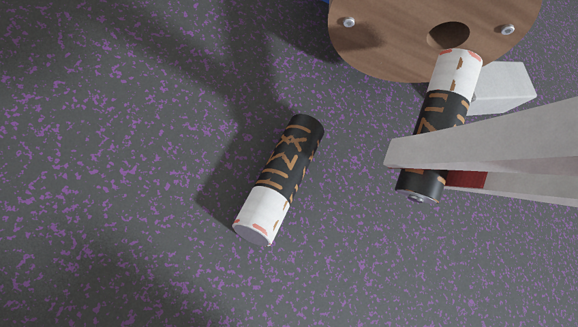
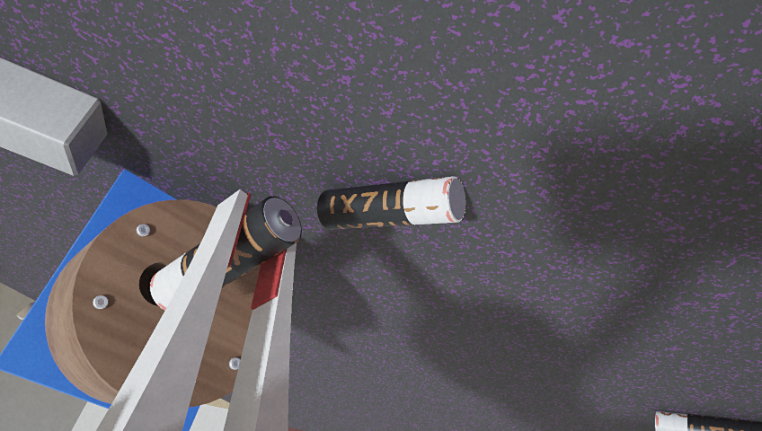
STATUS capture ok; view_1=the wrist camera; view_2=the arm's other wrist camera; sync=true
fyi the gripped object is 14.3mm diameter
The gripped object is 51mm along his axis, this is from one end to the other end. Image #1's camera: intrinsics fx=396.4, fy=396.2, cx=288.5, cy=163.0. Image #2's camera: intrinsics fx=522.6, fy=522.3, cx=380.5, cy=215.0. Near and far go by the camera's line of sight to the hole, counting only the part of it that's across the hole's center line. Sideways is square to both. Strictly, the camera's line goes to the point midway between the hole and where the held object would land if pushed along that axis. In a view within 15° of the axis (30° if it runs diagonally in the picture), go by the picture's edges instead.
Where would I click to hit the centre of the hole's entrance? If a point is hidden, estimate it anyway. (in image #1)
[447, 36]
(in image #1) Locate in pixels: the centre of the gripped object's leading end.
[460, 58]
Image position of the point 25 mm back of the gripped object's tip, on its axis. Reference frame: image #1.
[438, 126]
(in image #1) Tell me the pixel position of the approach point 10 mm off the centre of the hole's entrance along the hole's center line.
[449, 58]
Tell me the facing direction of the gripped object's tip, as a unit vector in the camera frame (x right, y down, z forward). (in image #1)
[0.34, -0.93, 0.13]
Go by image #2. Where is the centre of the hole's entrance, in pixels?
[162, 284]
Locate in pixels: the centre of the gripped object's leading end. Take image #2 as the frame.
[171, 291]
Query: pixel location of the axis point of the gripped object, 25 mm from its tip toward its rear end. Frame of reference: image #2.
[222, 258]
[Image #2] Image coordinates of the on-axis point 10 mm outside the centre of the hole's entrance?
[173, 279]
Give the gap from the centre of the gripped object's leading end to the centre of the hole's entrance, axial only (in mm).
13.5
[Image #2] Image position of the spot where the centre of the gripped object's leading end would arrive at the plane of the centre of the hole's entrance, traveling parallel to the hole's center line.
[156, 297]
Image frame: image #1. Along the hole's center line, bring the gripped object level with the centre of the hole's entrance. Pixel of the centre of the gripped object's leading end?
[457, 27]
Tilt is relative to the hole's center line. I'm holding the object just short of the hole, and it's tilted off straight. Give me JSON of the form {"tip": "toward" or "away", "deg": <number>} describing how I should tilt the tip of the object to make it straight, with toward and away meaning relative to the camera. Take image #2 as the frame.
{"tip": "away", "deg": 20}
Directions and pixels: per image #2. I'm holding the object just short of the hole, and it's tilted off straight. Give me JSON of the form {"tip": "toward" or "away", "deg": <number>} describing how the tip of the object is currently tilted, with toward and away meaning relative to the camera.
{"tip": "toward", "deg": 20}
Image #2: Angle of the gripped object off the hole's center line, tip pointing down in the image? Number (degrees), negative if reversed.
7
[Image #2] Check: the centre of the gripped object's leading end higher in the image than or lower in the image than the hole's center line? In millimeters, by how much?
3.3 mm lower
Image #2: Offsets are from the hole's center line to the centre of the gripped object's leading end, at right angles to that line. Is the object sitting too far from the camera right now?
No
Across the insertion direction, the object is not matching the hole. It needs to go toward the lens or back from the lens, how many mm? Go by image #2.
Back from the lens, 3.5 mm.
